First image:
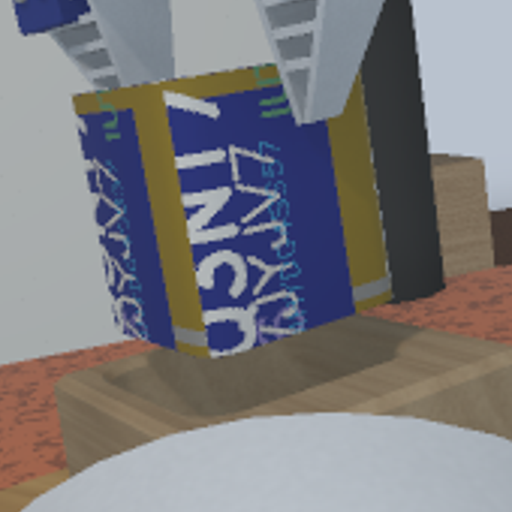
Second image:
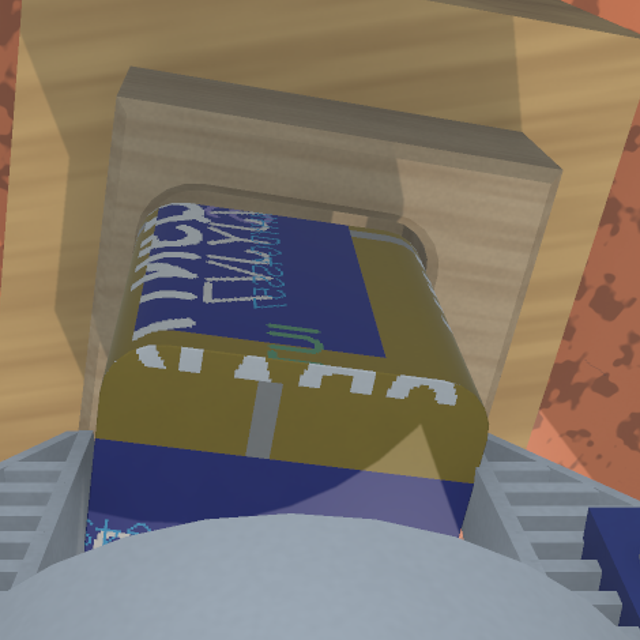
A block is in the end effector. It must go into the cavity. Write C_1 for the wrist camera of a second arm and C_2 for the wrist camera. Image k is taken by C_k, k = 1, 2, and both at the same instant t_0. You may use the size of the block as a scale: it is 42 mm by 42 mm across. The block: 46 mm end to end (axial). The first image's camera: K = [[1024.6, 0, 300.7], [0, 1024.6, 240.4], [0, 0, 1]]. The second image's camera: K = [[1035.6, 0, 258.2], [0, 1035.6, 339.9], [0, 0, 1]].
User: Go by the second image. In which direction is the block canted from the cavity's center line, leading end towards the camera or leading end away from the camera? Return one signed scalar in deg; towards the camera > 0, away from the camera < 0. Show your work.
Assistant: If it were straight, the block would be seen about 25° from end-on
It's seen about 27° from end-on
Its tail end leans 27 - 25 = 2° away from the camera, so its leading end points towards the camera
Answer: +2

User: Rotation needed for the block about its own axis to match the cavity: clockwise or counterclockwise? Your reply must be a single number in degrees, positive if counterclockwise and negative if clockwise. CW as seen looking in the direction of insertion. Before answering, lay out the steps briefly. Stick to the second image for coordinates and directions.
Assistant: Across its leading end, its midline runs from [126, 328] to [399, 363]
Matched to the cavity, that would run from [127, 326] to [398, 365]
So it's rolled about 1° counterclockwise
Answer: -1

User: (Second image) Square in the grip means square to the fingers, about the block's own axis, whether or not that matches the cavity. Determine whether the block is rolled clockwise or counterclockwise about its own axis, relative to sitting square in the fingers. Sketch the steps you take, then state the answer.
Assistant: Across its leading end, its midline runs from [126, 328] to [399, 363]
Square in the fingers, that would run from [126, 347] to [402, 344]
So it's rolled about 9° clockwise
Answer: Clockwise

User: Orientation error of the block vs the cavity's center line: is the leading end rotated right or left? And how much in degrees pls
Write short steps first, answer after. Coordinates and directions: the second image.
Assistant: Leading end at [264, 346]
30 mm back along its center line: [270, 452]
If it were straight, that would be at [272, 448]
The difference has a component of 2.5 px left
At about 7.93 px/mm, that's 2.5 / 7.93 = 0.3 mm
Its tail end leans asin(0.3 / 30) = 1° that way, so its leading end points right
Answer: Right, 1°

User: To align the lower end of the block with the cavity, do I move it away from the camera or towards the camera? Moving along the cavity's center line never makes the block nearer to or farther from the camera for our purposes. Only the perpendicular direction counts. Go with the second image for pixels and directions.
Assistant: Away

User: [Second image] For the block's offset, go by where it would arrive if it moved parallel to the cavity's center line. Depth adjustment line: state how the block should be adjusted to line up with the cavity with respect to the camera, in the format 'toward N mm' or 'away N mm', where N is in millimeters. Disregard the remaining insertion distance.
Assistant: away 2.9 mm
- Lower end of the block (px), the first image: [252, 313]
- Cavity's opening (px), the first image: [252, 360]
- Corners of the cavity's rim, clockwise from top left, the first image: [97, 372], [286, 317], [418, 348], [205, 420]
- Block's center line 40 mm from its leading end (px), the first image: [216, 104]
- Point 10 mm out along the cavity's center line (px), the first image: [244, 309]
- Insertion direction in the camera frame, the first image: [0.13, 0.98, 0.17]
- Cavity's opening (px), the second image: [272, 339]
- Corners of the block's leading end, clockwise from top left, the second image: [141, 196], [429, 236], [371, 476], [113, 446]
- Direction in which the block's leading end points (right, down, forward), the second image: [-0.02, -0.44, 0.90]
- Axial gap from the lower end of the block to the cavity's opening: 8.4 mm
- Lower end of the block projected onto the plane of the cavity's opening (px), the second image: [262, 323]
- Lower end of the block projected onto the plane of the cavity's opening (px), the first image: [258, 355]
